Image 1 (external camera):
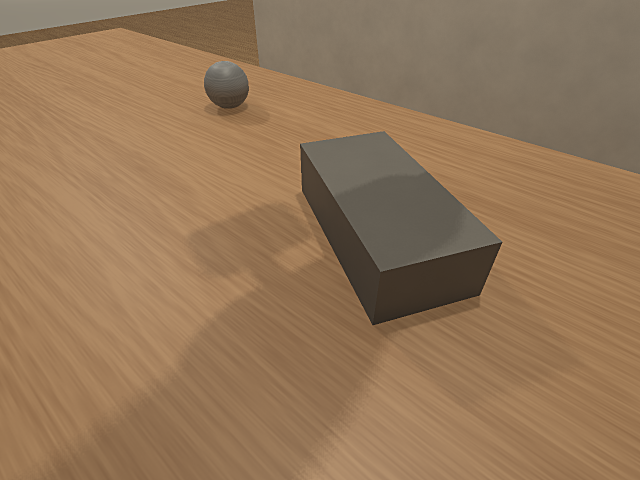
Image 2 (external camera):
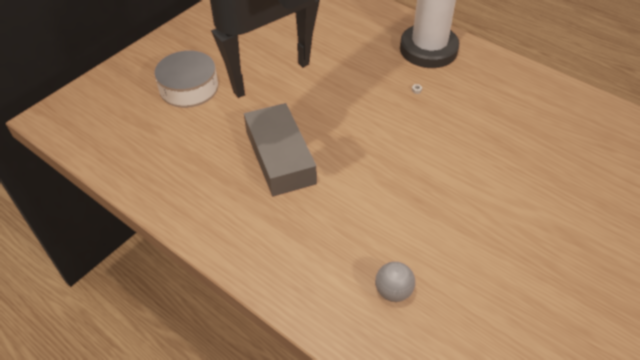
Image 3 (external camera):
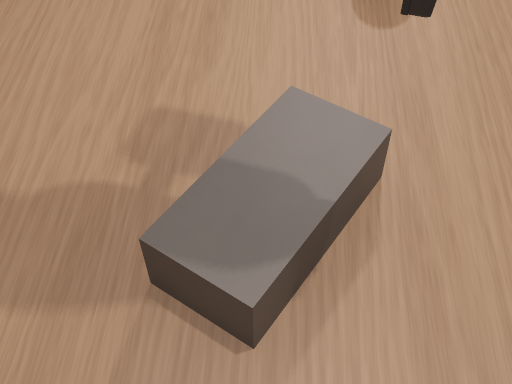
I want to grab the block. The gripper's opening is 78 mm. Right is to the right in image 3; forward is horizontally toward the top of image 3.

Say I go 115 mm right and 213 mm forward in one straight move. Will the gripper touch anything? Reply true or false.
false
